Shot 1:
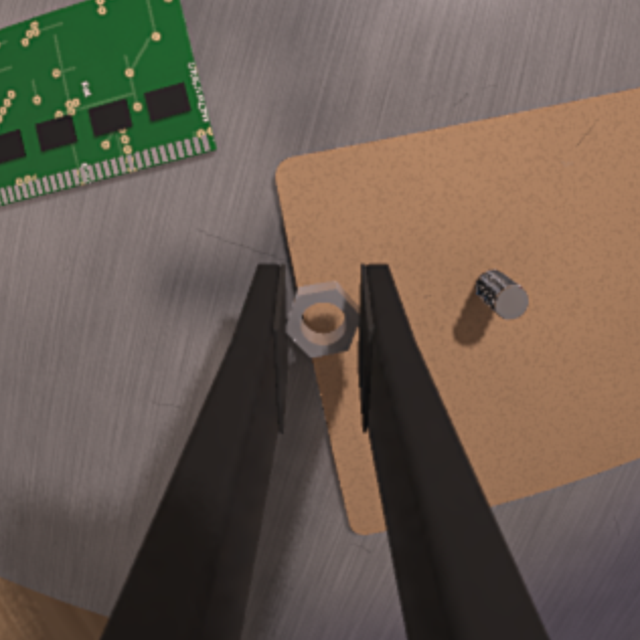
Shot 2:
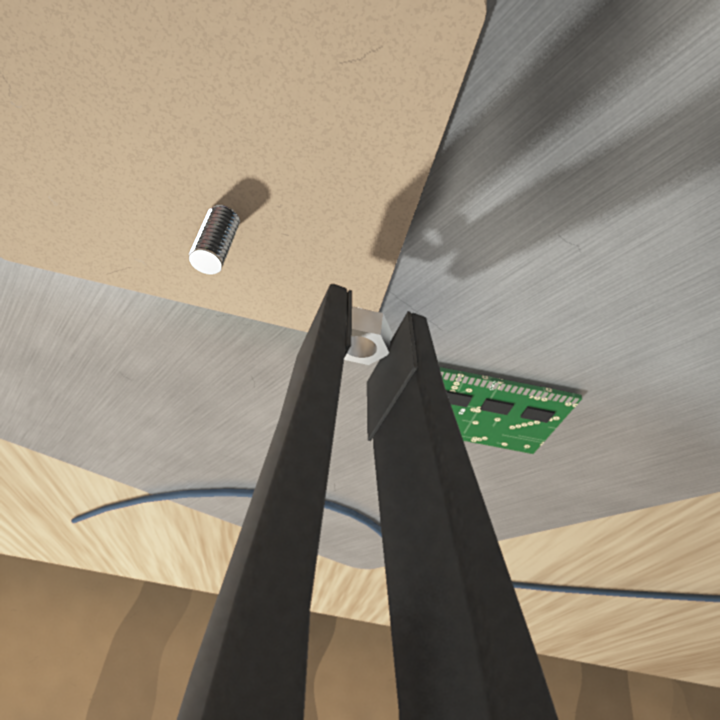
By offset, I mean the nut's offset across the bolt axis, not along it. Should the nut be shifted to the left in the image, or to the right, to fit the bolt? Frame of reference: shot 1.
It should be shifted to the right.
